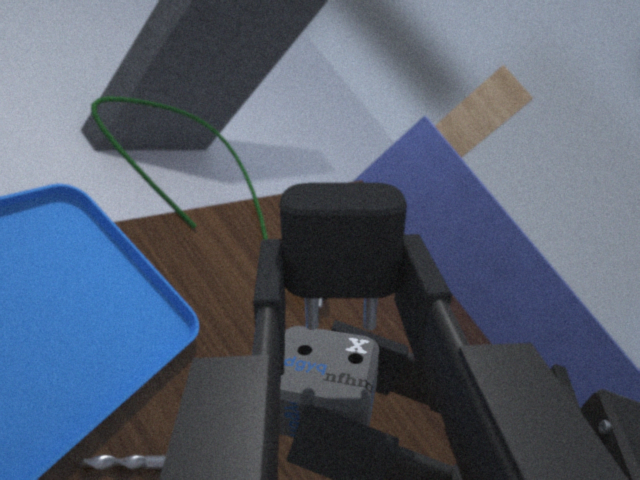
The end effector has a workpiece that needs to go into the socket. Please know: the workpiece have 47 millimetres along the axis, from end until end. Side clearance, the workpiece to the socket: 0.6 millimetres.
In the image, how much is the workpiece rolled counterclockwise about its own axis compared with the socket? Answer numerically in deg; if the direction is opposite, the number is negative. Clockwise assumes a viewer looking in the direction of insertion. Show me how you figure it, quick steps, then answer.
Across its tip, its midline runs from (305, 326) to (375, 327)
Matched to the socket, that would run from (307, 321) to (375, 332)
So it's rolled about 13° counterclockwise
=> 13
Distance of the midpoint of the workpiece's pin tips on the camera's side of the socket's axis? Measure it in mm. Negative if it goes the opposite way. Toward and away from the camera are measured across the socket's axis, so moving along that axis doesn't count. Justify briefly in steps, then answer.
Tip at (340, 326), socket at (329, 354)
Gap along the axis ≈ 17.9 mm
Pushed straight in, it lands at (340, 366)
Its miss has a component of 12.4 px closer to the camera
Scale that way ≈ 1.99 px/mm
Offset = 12.4 / 1.99 = 6.2 mm
=> 6.2
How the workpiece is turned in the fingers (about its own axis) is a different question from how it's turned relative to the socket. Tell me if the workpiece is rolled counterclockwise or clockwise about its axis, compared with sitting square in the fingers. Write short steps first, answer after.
Across its tip, its midline runs from (305, 326) to (375, 327)
Square in the fingers, that would run from (305, 328) to (375, 325)
So it's rolled about 4° clockwise
=> clockwise
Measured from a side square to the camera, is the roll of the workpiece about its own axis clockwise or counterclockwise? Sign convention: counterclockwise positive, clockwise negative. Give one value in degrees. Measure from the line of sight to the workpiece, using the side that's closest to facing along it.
2
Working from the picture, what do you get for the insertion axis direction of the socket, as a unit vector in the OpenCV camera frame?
[0.01, 0.88, 0.47]
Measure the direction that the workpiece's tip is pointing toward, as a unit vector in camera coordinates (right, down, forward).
[0.01, 0.88, 0.47]
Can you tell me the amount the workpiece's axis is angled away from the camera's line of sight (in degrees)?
51 degrees
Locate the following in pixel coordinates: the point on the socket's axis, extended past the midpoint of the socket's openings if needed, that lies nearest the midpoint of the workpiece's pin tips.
(329, 315)
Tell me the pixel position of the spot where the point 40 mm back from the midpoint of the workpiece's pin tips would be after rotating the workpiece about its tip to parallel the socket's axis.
(342, 218)
